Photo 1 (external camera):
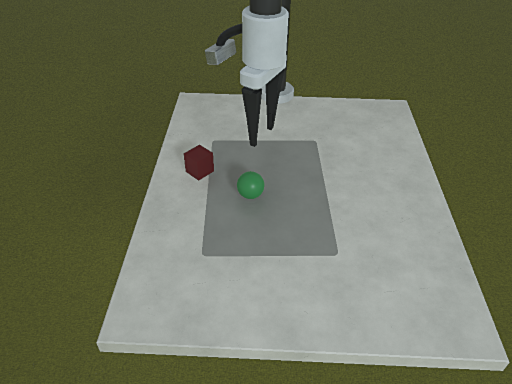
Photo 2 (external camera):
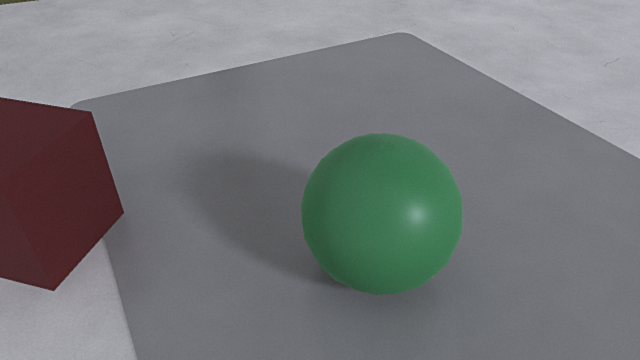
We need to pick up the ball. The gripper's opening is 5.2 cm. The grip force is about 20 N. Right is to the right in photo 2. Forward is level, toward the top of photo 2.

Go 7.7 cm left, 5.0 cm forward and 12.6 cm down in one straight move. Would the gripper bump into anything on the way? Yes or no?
No
